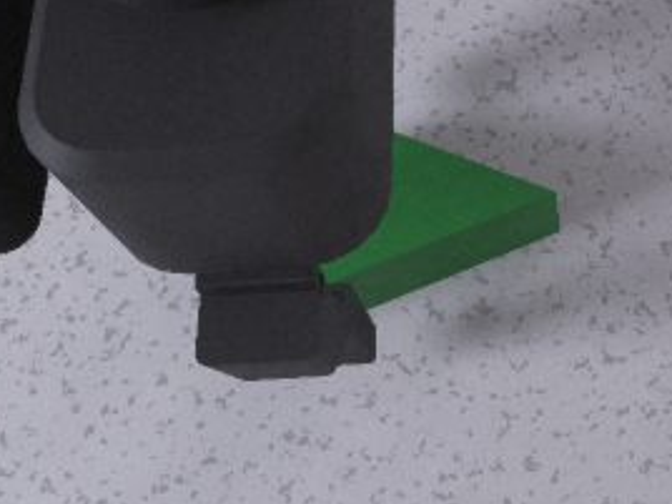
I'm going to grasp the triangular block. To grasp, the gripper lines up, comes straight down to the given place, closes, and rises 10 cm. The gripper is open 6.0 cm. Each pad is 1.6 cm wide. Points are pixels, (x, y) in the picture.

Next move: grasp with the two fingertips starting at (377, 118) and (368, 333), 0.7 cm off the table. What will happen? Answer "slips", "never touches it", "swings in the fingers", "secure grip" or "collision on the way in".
secure grip
